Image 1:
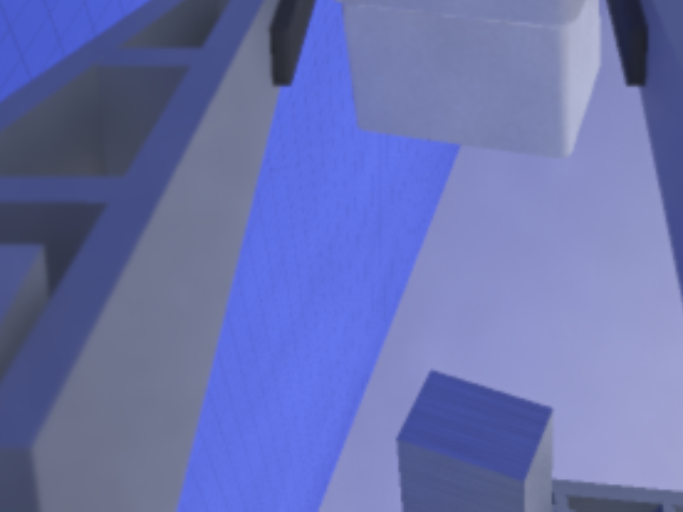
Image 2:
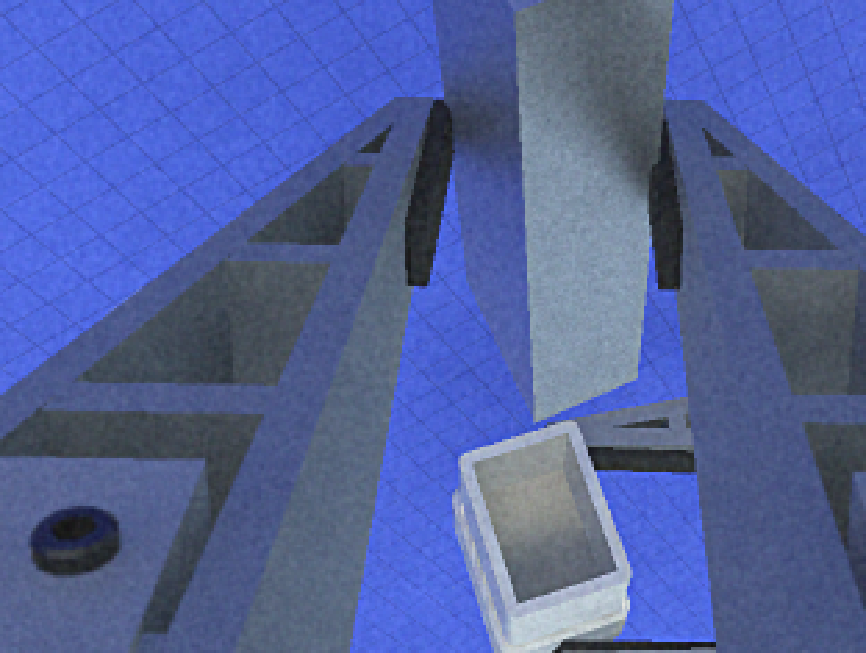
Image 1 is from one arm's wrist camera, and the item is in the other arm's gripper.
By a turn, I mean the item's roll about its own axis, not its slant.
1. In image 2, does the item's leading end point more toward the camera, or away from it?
Away
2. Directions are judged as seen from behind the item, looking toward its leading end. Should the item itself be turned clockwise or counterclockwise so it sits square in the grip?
Clockwise
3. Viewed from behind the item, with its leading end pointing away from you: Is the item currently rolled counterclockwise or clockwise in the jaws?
Counterclockwise
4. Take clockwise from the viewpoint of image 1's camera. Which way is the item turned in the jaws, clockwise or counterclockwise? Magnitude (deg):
26° clockwise
